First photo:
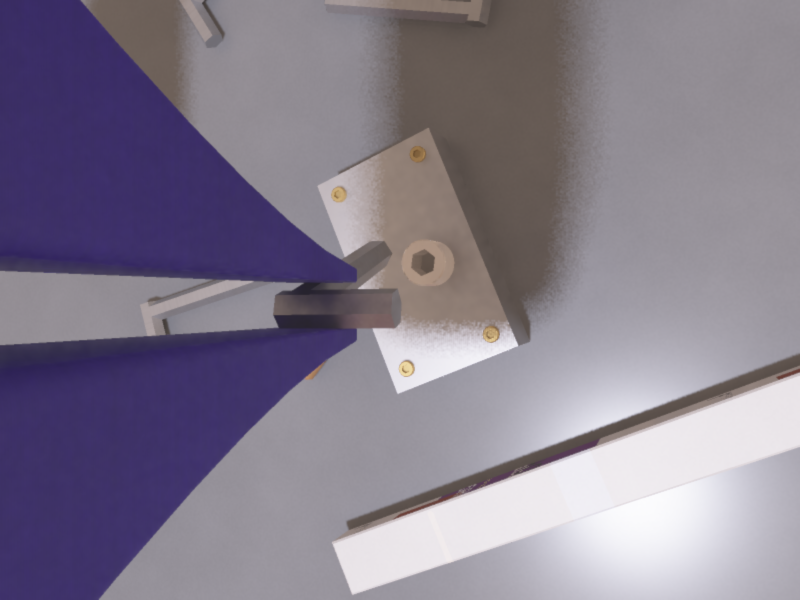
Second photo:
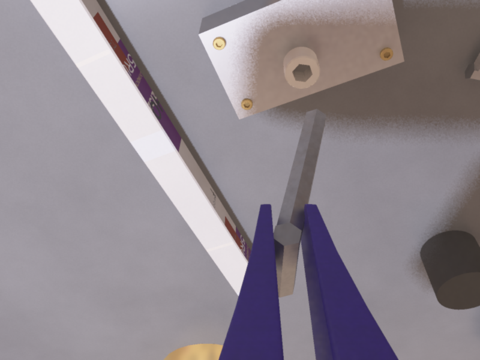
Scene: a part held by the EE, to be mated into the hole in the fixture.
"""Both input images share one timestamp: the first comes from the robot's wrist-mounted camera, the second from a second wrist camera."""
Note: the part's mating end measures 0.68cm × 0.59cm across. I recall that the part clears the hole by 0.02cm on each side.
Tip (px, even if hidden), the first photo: (378, 253)
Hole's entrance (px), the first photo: (422, 262)
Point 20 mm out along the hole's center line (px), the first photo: (396, 259)
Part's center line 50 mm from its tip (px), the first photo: (296, 311)
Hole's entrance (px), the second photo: (302, 73)
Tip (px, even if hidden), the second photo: (315, 117)
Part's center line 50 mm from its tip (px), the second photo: (285, 248)
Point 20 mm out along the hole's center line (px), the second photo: (308, 100)
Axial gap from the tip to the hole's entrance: 30.5 mm
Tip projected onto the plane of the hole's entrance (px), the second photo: (305, 72)
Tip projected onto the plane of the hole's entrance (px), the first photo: (422, 258)
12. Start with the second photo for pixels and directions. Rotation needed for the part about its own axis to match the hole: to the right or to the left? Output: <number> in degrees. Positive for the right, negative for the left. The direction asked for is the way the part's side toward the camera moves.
-23
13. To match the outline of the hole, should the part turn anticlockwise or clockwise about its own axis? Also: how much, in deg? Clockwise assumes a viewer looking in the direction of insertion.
Anticlockwise, 23°
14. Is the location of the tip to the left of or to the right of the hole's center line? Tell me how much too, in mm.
Right, 1.2 mm
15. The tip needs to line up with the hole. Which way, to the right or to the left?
Left
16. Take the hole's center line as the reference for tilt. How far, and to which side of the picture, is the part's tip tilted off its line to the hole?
15° to the right
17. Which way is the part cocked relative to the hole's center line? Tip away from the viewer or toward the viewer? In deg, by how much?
Toward, 2°
